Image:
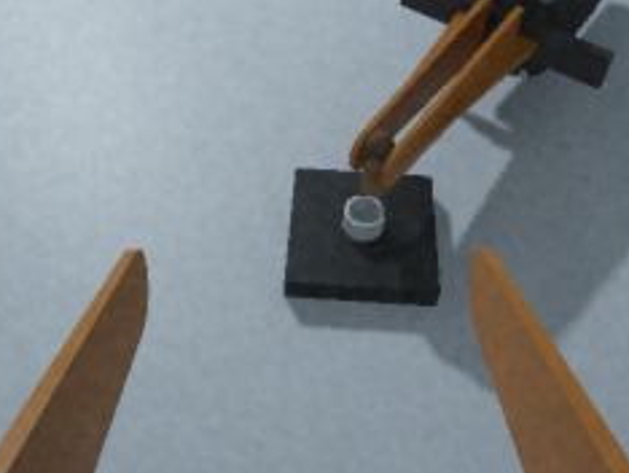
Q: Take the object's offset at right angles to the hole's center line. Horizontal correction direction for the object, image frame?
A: left
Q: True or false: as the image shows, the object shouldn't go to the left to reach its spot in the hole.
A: False
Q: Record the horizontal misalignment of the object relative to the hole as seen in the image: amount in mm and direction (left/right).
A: 2.7 mm right
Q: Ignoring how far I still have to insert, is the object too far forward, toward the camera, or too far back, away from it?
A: It's too far back.
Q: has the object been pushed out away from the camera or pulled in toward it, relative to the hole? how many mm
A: pushed out away from the camera, 7.4 mm
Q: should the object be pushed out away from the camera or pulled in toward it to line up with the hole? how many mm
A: pulled in toward the camera, 7.4 mm
